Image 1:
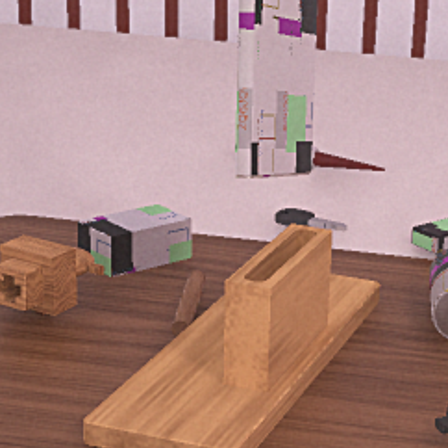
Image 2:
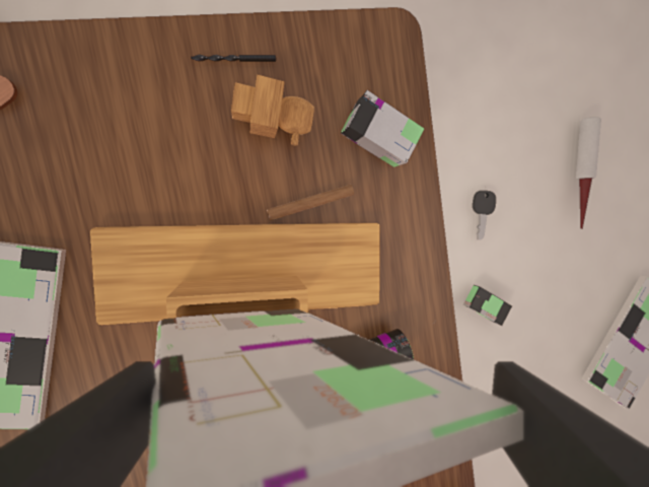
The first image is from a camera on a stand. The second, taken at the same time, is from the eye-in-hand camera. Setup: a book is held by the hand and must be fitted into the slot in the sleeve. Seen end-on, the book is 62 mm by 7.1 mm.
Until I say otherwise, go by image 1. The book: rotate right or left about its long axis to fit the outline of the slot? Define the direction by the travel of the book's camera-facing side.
Right
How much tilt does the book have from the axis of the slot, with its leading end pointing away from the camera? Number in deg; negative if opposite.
-14
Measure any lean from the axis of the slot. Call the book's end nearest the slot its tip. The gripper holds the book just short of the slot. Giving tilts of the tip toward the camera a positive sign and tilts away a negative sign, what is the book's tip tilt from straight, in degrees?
+14°
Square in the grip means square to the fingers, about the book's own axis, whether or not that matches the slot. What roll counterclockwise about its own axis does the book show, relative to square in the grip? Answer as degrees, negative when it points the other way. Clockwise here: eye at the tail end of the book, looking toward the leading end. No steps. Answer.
-1
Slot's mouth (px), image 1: (281, 254)
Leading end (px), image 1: (274, 176)
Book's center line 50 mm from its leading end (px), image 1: (279, 38)
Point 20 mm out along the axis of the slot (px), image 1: (283, 204)
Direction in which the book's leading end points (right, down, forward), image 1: [-0.05, 0.97, 0.23]
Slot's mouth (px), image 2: (240, 309)
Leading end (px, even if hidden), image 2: (236, 320)
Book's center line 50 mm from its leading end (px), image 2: (268, 353)
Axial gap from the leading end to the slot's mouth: 30.6 mm
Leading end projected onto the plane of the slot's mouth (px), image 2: (238, 303)
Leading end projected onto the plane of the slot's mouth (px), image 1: (272, 253)
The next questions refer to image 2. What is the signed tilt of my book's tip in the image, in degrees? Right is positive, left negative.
-13°
